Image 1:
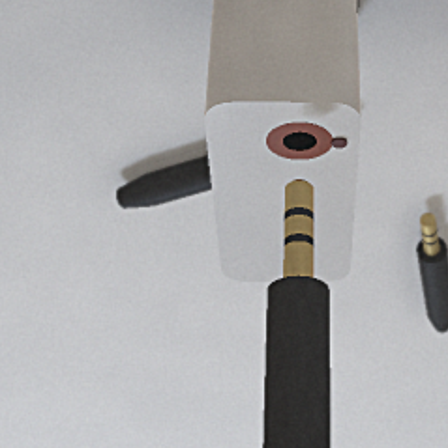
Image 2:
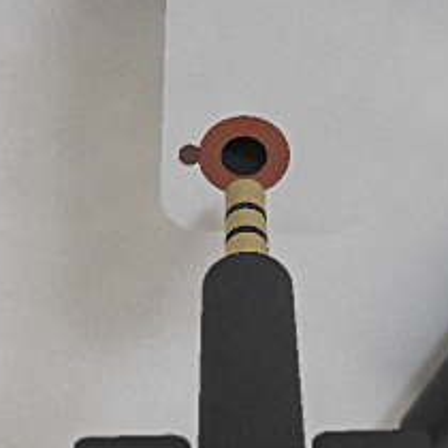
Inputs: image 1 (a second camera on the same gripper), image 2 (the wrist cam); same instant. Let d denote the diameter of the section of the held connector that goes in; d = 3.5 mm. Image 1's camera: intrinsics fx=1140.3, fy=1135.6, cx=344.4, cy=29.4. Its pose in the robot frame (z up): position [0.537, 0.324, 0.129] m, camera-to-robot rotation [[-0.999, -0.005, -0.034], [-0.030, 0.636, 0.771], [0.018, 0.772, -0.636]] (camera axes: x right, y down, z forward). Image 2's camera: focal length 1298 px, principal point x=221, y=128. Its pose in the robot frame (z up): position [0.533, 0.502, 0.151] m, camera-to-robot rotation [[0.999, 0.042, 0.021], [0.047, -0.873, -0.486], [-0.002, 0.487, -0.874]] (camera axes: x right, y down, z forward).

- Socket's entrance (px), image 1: x=299, y=141
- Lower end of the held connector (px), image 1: x=299, y=184
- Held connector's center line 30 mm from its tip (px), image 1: x=297, y=430
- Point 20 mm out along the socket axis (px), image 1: x=298, y=287
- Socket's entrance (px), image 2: x=244, y=156
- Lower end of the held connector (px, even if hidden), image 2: x=245, y=192
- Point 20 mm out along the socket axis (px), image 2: x=247, y=286
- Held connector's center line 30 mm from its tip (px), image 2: x=251, y=432
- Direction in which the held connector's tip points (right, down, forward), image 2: [0.00, -0.49, 0.87]
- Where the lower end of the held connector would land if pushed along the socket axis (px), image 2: x=244, y=156
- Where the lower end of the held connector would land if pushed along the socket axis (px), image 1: x=299, y=141

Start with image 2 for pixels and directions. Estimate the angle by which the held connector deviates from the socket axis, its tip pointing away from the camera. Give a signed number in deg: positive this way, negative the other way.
0.0

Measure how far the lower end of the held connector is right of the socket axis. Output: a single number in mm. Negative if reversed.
0.0
